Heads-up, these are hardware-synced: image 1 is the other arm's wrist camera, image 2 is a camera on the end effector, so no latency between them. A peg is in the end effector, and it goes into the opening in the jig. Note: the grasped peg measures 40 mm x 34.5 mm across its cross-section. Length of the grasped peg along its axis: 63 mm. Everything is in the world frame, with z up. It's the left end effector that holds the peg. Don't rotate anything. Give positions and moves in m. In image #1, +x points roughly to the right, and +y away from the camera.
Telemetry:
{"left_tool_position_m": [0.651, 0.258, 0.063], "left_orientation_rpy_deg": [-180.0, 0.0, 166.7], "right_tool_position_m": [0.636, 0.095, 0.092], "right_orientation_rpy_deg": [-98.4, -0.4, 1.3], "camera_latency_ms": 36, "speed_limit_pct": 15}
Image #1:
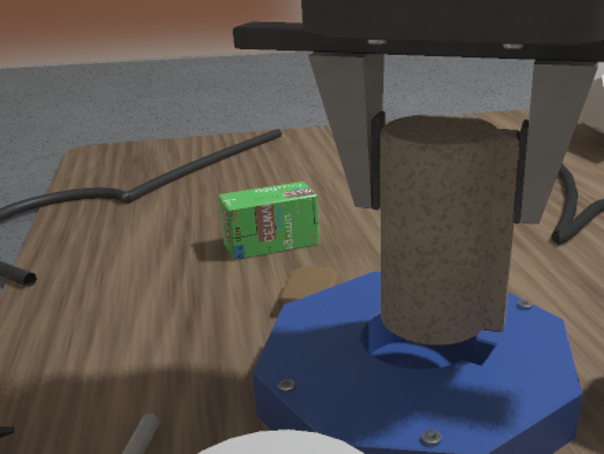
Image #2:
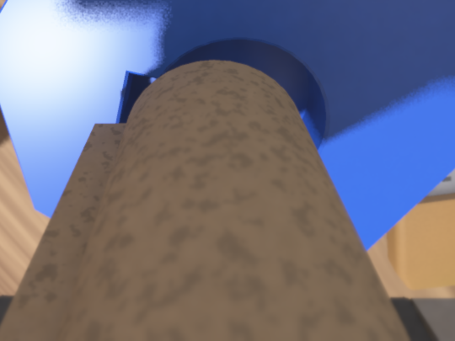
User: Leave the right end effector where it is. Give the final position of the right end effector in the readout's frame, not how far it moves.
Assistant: [0.636, 0.095, 0.092]

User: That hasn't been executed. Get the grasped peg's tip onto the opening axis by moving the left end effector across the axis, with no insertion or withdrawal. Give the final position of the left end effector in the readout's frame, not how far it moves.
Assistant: [0.646, 0.260, 0.063]
